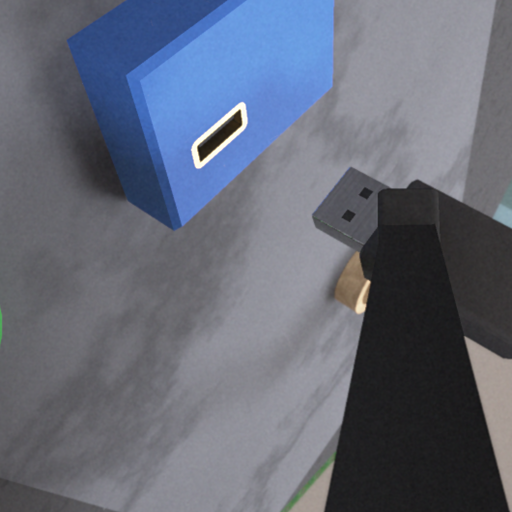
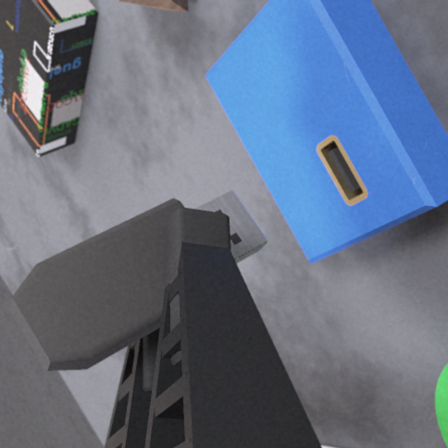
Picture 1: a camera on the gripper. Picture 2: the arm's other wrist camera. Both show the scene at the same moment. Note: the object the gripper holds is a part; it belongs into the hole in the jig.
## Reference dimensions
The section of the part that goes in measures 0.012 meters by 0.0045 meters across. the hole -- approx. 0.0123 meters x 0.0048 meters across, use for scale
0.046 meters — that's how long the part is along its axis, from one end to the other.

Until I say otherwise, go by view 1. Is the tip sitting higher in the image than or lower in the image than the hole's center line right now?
higher
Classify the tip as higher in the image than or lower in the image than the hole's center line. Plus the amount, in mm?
higher, 0.8 mm
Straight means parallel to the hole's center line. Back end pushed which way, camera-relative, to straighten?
Away from the camera.
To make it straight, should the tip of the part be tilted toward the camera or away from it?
The tip should be tilted 3° toward the camera.
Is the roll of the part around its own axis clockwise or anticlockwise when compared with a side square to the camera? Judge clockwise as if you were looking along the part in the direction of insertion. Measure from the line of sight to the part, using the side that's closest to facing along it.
clockwise
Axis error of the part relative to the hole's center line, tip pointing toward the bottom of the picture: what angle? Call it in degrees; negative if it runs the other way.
2
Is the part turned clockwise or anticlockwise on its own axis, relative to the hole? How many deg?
anticlockwise, 10°
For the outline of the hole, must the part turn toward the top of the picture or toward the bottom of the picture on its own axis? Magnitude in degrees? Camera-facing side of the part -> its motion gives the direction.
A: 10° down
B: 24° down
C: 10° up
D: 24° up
C
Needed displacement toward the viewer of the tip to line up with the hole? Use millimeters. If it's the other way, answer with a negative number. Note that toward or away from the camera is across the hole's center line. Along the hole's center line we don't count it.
-1.0
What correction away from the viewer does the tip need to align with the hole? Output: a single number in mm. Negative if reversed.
1.0
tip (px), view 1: [332, 196]
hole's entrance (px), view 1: [220, 135]
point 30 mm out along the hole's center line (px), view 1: [350, 212]
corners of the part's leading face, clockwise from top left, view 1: [350, 165], [353, 178], [314, 227], [310, 215]
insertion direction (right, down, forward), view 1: [-0.83, -0.50, 0.23]
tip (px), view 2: [246, 220]
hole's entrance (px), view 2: [341, 170]
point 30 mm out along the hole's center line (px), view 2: [233, 227]
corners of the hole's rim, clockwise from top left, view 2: [320, 149], [334, 139], [364, 192], [349, 201]
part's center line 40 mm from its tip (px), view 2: [62, 317]
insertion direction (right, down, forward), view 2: [0.78, -0.42, 0.47]
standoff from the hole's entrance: 25.8 mm
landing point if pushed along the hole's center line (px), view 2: [337, 172]
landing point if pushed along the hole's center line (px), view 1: [220, 129]
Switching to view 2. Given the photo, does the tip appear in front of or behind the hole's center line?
behind
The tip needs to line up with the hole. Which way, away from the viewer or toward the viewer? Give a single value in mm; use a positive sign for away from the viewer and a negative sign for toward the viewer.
-1.3
